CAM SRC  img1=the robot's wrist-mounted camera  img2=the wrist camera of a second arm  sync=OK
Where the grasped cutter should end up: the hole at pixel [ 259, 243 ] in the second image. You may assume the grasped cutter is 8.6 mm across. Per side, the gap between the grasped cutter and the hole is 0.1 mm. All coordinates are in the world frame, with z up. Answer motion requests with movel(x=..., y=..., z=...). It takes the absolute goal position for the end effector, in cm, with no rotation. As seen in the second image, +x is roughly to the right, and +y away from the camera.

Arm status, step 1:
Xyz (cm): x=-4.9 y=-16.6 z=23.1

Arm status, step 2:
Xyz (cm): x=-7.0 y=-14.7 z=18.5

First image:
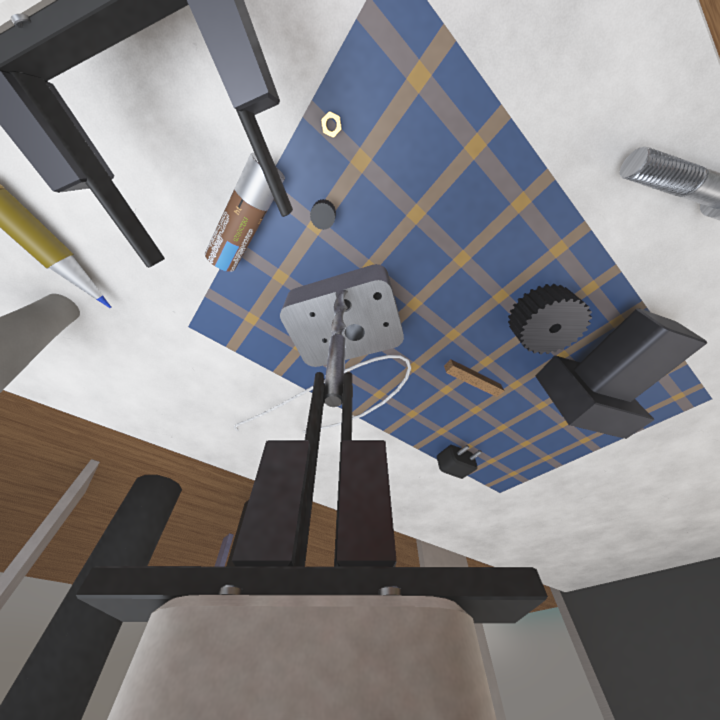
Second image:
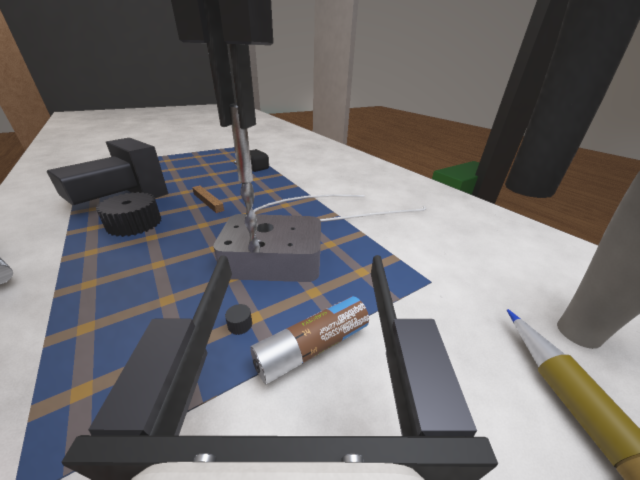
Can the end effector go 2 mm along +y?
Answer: movel(x=-7.0, y=-14.5, z=18.5)
